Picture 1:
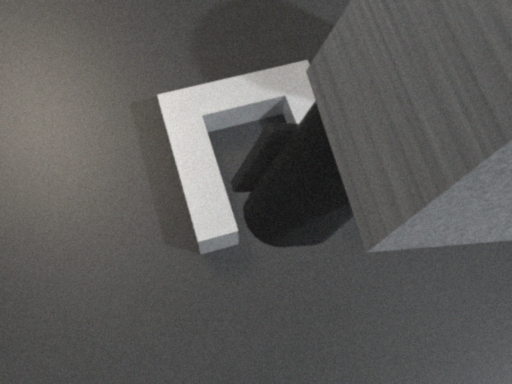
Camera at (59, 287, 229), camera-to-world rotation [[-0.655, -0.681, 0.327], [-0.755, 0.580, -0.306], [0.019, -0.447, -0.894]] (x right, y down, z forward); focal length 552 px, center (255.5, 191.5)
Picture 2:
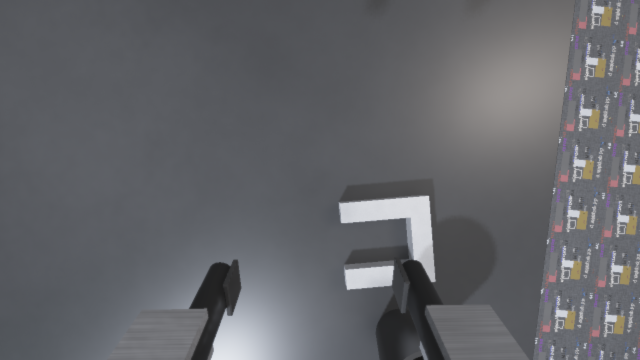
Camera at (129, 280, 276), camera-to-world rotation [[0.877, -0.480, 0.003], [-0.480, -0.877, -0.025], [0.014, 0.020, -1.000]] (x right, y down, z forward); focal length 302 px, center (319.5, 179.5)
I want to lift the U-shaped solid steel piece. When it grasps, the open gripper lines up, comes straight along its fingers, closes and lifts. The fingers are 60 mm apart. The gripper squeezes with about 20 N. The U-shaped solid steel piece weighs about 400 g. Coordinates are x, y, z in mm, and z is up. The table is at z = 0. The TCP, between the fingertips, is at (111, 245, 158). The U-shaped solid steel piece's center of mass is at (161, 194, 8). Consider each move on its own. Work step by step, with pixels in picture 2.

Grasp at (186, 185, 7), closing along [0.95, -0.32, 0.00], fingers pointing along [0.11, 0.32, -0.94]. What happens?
Open fingertips: (388, 241) and (454, 229)
Their height above the table: 7 mm
Way in: clear.
The fingers overlap it by 11 mm from their tips.
Width at the pads: 18 mm
Once gripped, the pads press on it head-on.
Weight: about 400 g
Center of mass: (392, 240)
The pads can hold that.
Answer: It's held firmly, and lifts cleanly.

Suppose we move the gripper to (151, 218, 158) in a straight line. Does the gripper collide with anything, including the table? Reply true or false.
Path of the gripper's tip: (316, 272) to (439, 282)
Height above the table: 158 mm to 158 mm
Nothing is in the way.
Answer: false

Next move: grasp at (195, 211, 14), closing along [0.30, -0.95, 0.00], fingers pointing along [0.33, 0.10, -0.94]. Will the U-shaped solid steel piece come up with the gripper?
Open fingertips: (395, 182) and (444, 229)
Their height above the table: 14 mm
Way in: clear.
The fingers overlap it by 4 mm from their tips.
They meet a corner or a slope.
That's too steep for friction to hold.
Answer: No.
